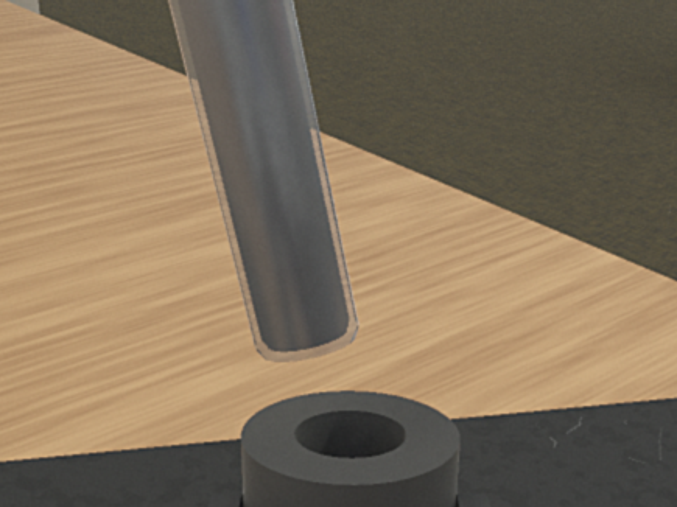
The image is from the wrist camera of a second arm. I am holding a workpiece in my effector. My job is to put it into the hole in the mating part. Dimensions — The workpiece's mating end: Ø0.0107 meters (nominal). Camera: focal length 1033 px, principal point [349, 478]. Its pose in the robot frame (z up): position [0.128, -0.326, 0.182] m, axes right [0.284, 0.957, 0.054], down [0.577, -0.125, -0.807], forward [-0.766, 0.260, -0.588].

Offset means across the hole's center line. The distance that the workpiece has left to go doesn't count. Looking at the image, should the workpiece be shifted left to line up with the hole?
No
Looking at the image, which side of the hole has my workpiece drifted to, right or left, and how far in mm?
Left, 4 mm
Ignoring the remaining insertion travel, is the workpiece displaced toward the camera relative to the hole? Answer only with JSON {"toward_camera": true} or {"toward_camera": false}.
{"toward_camera": true}
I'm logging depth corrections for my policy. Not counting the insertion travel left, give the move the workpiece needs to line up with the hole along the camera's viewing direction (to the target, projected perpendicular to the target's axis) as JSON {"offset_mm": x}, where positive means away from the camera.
{"offset_mm": 3}
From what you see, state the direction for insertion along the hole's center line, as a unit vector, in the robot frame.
[0.15, 0.00, -0.99]
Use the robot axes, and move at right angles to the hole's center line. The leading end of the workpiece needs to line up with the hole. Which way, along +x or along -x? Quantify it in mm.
1 mm -x
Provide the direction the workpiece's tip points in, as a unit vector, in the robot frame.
[0.27, 0.18, -0.95]
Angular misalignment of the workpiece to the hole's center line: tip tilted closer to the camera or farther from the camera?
Closer
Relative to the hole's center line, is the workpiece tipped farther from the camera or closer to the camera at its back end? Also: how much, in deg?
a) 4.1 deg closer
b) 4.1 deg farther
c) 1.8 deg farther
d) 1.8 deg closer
b
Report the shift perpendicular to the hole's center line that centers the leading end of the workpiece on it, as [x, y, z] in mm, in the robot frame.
[-1.4, 4.9, -0.2]
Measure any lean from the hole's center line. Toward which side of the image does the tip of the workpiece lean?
Right
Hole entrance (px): [350, 433]
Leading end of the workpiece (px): [309, 345]
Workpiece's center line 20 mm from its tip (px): [262, 141]
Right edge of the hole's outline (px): [406, 433]
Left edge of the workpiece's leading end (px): [262, 354]
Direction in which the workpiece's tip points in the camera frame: [0.20, 0.90, 0.40]
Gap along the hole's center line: 11 mm
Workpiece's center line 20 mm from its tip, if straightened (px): [307, 139]
